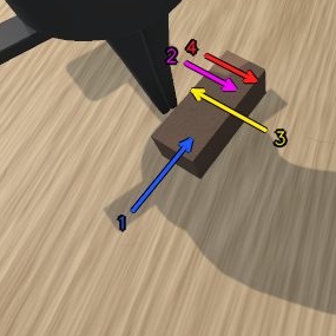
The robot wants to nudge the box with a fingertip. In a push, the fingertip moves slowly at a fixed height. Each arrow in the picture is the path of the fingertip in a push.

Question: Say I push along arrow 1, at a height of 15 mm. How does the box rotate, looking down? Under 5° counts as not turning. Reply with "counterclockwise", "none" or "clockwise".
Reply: none
